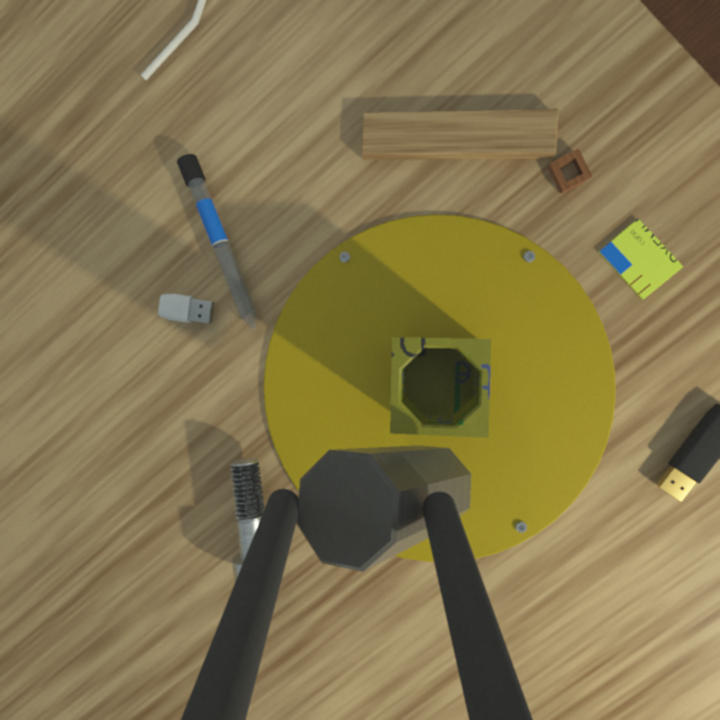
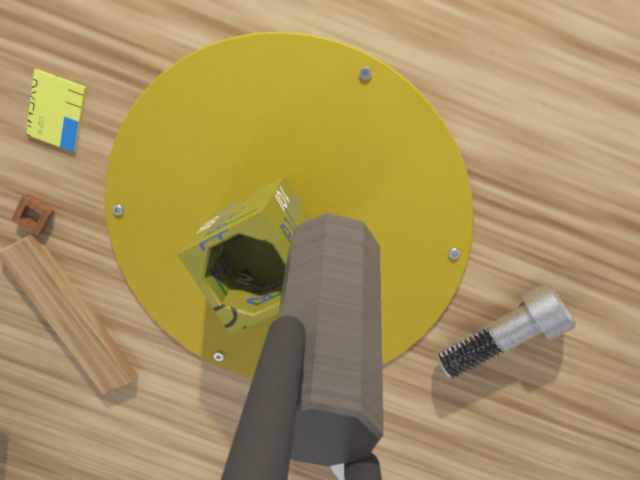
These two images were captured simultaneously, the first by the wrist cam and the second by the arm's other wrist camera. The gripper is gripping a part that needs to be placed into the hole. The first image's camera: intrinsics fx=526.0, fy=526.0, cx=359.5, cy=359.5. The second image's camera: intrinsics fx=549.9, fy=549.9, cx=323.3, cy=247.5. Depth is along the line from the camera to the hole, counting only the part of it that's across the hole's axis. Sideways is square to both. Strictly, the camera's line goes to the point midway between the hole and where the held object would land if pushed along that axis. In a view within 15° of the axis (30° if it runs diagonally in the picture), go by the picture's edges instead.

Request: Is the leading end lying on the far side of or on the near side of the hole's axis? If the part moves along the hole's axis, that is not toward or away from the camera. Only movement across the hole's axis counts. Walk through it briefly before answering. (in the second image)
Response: Leading end at (333, 246), hole at (245, 275)
Gap along the axis ≈ 7.7 mm
Pushed straight in, it lands at (335, 238)
Its miss has a component of 67.0 px to the near side
Scale that way ≈ 2.29 px/mm
Offset = 67.0 / 2.29 = 29.3 mm
So: Near side
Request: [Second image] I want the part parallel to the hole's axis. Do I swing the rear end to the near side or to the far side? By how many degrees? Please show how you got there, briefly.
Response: If it were straight, the part would be seen about 23° from end-on
It's seen about 43° from end-on
Its rear end leans 43 - 23 = 20° to the far side, so its leading end points to the near side
So: 20° to the near side
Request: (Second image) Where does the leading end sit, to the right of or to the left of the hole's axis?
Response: Right
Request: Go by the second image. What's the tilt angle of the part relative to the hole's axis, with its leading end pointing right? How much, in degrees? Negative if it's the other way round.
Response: -9
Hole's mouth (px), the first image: (439, 387)
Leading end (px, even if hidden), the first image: (432, 485)
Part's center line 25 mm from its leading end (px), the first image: (410, 491)
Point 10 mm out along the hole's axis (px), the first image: (440, 388)
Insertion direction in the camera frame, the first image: [0.14, -0.03, 0.99]
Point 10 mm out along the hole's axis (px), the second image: (240, 286)
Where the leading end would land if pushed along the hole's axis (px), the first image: (432, 481)
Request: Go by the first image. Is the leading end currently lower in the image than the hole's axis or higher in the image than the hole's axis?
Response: Lower
